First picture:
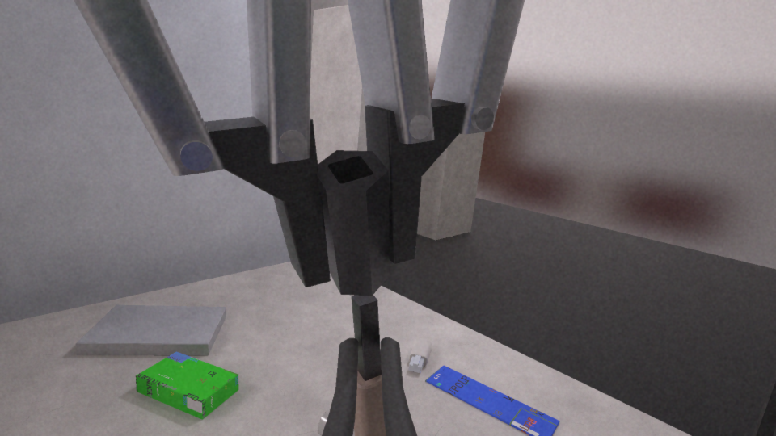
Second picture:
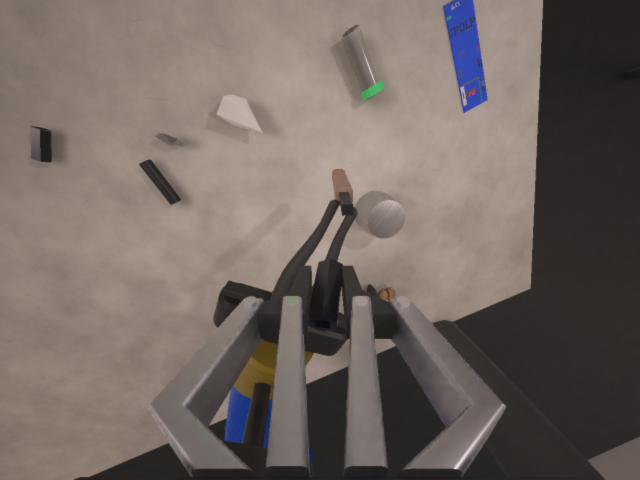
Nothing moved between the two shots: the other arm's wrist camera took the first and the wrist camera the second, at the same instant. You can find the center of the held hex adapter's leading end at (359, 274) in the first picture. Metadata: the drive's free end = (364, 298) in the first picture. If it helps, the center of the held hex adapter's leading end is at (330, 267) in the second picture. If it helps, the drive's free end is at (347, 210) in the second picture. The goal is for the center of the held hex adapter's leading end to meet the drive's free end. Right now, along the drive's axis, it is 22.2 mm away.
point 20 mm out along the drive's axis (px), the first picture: (360, 239)
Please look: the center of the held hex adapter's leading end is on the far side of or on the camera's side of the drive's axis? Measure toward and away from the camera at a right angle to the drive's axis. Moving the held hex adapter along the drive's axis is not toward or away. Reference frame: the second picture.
far side
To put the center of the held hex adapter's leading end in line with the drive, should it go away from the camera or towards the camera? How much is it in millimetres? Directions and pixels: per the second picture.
21.3 mm towards
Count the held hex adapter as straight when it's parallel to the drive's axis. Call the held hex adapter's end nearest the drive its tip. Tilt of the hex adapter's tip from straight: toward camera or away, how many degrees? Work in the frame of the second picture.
Toward, 18°
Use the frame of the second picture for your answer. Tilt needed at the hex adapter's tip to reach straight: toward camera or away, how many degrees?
Away, 18°
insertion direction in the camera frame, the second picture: [0.00, -0.45, 0.89]
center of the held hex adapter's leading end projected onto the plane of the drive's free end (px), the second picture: (330, 247)
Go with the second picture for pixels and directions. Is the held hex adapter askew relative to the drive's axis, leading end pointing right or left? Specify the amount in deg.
10 deg right
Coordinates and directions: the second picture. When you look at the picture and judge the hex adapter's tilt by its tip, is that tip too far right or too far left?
The tip is too far right.
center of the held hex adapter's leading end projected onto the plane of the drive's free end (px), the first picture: (365, 351)
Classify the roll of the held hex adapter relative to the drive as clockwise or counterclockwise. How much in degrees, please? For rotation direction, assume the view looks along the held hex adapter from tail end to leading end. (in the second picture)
3 deg clockwise
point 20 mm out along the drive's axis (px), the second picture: (351, 223)
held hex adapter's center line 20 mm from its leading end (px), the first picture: (354, 211)
